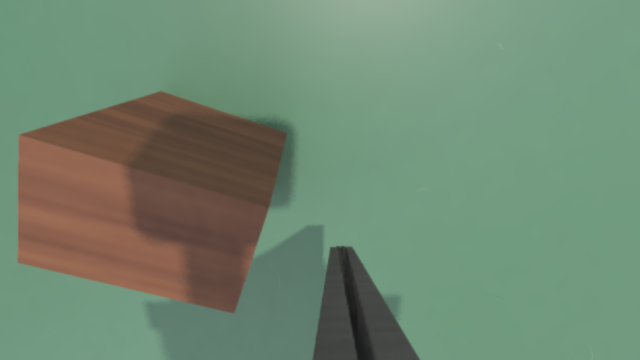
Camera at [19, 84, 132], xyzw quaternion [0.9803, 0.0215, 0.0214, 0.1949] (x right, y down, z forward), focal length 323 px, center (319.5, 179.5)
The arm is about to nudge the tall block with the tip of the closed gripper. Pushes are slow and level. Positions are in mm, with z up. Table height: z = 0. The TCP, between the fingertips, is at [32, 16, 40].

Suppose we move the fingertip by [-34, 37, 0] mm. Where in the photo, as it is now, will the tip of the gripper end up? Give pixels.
[234, 156]

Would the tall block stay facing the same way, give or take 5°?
No

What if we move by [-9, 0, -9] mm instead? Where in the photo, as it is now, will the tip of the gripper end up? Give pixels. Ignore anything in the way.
[314, 246]

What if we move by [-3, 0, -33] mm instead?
[326, 214]

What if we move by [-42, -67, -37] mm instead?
[244, 321]
